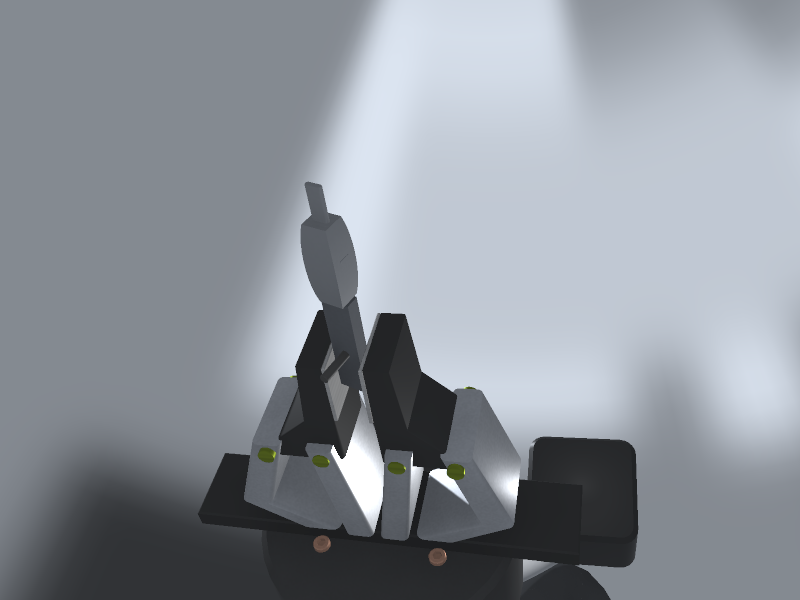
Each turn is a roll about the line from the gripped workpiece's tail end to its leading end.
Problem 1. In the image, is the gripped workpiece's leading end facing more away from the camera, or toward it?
Toward

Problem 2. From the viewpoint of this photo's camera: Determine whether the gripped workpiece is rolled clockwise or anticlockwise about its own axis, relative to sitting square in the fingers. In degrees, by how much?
Clockwise, 20°
